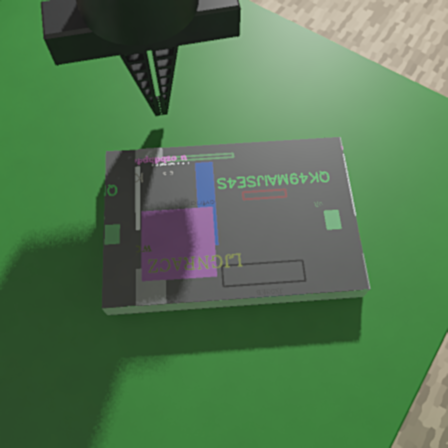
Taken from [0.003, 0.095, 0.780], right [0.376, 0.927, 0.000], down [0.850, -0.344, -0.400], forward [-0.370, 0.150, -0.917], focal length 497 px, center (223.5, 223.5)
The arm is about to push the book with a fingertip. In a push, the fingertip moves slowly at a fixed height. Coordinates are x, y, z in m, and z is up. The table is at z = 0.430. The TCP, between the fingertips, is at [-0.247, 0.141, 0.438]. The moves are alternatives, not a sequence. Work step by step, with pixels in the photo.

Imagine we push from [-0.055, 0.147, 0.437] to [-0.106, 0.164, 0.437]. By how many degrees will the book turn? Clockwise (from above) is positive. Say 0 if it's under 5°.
Center of mass: [229, 221]
Path: [262, 325] to [254, 251]
Looking along the push, its line passes 0.017 m right of the center of mass.
Pushing on the right turns it counterclockwise.
Answer: -10

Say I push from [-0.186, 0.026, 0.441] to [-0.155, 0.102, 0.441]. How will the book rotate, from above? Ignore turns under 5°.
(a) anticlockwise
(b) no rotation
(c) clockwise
Center of mass: [229, 221]
Path: [42, 222] to [151, 222]
Looking along the push, its line passes 0.001 m right of the center of mass.
That leaves almost no lever to turn it.
Answer: b

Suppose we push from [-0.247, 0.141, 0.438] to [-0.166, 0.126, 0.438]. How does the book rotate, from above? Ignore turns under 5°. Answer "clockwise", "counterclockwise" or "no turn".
Center of mass: [229, 221]
Path: [161, 113] to [177, 200]
Looking along the push, its line passes 0.035 m right of the center of mass.
Pushing on the right turns it counterclockwise.
Answer: counterclockwise

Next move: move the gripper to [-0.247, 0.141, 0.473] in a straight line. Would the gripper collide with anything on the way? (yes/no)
Path of the gripper's tip: [161, 113] to [155, 85]
Height above the table: 0.008 m to 0.043 m
Nothing is in the way.
Answer: no

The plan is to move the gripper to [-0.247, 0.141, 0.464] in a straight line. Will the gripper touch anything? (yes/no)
Path of the gripper's tip: [161, 113] to [157, 93]
Height above the table: 0.008 m to 0.034 m
Nothing is in the way.
Answer: no

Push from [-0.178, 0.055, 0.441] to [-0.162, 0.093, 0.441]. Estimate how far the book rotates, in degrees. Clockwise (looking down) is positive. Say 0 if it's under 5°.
Center of mass: [229, 221]
Path: [83, 218] to [138, 219]
The line of the push goes through the center of mass.
That leaves almost no lever to turn it.
Answer: 0

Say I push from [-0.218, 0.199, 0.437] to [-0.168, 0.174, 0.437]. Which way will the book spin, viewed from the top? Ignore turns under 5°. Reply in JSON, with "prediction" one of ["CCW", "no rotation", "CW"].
Center of mass: [229, 221]
Path: [239, 119] to [234, 178]
Looking along the push, its line passes 0.001 m left of the center of mass.
That leaves almost no lever to turn it.
Answer: {"prediction": "no rotation"}

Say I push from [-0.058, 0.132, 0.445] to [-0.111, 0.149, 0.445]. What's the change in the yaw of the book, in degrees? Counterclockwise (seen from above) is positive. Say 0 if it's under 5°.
Center of mass: [229, 221]
Path: [240, 327] to [233, 250]
Looking along the push, its line passes 0.001 m right of the center of mass.
That leaves almost no lever to turn it.
Answer: 0
